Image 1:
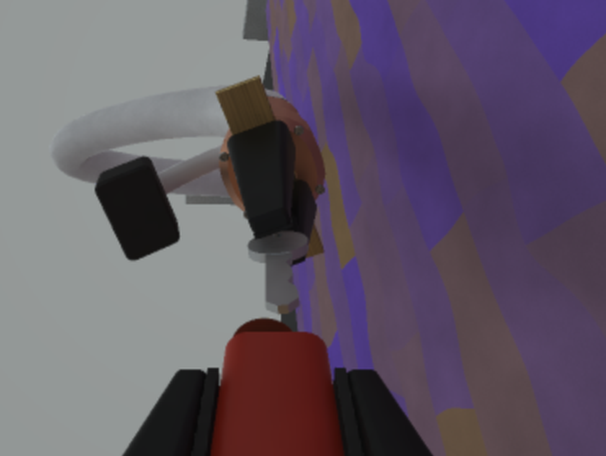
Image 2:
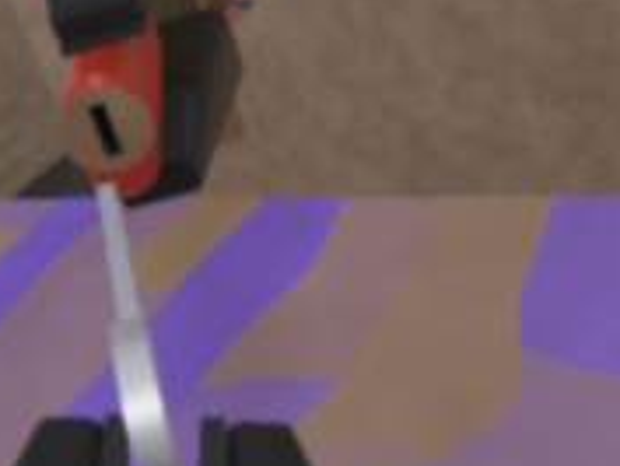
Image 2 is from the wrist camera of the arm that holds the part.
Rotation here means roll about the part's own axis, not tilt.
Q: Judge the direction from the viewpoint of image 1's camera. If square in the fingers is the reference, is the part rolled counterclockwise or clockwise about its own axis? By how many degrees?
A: Clockwise, 14°
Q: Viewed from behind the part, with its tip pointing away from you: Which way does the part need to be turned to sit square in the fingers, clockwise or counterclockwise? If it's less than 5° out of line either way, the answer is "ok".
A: Clockwise
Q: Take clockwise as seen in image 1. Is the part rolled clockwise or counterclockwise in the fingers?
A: Clockwise
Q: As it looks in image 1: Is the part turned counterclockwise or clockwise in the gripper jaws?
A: Clockwise
